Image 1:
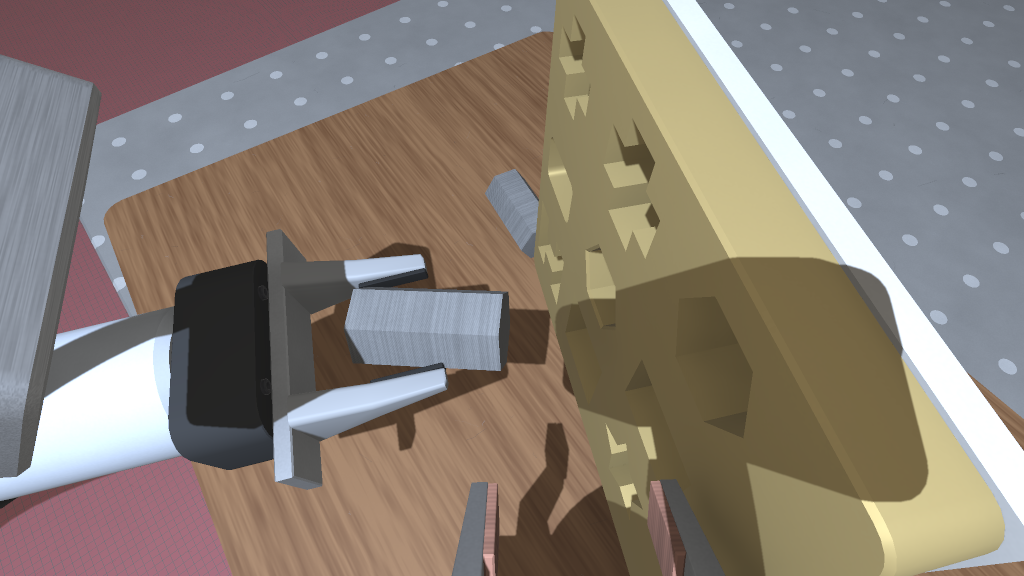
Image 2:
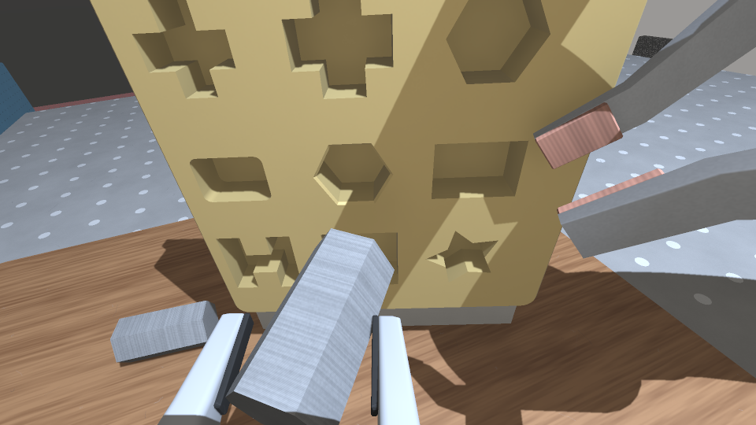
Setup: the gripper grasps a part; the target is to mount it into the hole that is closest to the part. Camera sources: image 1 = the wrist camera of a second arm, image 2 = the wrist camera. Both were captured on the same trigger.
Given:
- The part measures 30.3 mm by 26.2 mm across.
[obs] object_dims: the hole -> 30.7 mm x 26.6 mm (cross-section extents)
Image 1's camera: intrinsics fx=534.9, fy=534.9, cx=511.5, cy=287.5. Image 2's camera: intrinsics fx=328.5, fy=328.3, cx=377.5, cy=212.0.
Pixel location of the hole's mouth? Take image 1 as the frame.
(599, 288)
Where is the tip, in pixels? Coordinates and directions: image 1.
(504, 329)
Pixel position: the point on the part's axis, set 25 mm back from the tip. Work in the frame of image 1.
(435, 326)
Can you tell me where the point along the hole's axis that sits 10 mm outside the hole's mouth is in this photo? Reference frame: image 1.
(571, 293)
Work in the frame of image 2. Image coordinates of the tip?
(353, 258)
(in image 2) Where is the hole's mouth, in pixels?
(353, 176)
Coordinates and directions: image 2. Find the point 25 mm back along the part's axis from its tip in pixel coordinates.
(323, 320)
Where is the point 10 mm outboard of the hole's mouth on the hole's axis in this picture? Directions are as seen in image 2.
(351, 189)
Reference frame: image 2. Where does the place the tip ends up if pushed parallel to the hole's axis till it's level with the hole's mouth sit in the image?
(358, 204)
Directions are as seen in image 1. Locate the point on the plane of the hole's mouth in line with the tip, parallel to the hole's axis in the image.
(594, 311)
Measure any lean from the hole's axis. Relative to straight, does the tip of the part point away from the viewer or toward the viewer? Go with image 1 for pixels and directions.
toward
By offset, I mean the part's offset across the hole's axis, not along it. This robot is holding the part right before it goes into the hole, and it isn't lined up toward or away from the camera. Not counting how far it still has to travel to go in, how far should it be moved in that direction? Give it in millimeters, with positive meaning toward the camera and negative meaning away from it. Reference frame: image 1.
+12 mm
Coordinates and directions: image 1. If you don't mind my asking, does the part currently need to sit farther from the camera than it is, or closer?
closer
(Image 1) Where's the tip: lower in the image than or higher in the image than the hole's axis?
lower
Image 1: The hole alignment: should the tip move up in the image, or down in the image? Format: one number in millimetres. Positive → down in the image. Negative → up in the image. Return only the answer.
-8
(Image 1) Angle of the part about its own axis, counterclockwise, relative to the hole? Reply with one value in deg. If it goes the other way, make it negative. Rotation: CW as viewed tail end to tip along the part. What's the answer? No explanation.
-5
